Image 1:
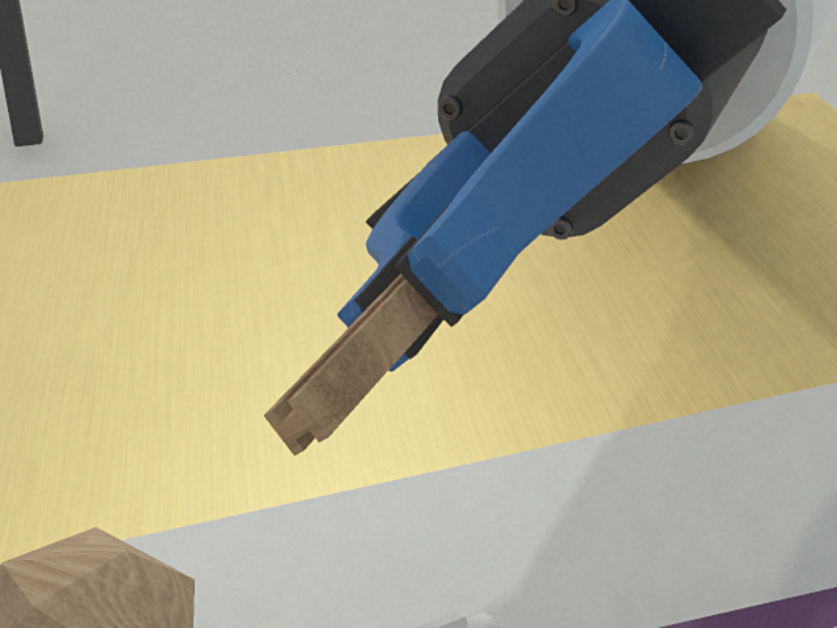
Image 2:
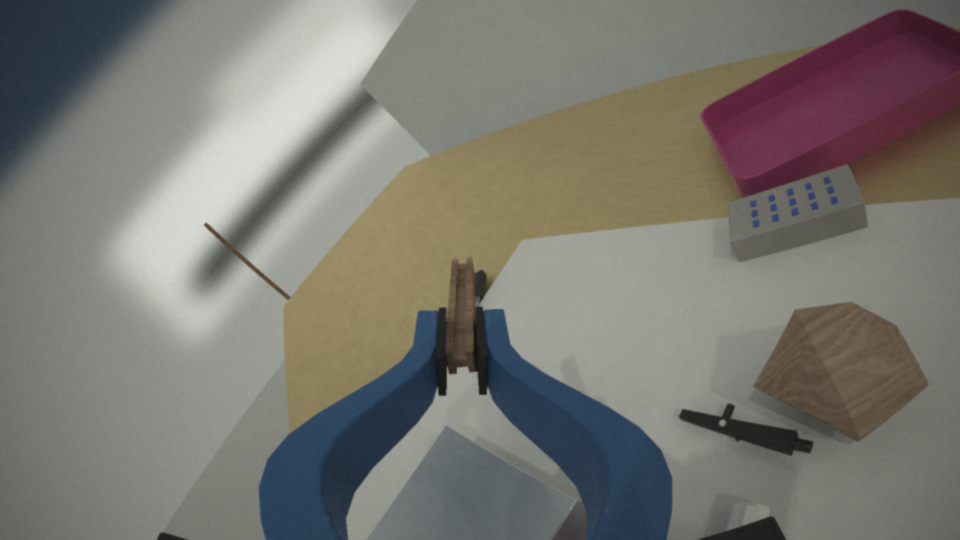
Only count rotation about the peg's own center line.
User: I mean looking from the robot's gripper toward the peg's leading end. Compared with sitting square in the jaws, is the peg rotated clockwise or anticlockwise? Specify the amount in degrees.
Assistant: 7 deg anticlockwise

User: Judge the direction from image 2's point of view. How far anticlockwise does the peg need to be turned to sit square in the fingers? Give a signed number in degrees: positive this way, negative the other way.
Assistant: -7

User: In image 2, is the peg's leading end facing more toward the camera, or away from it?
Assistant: away

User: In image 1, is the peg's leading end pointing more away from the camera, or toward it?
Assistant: toward
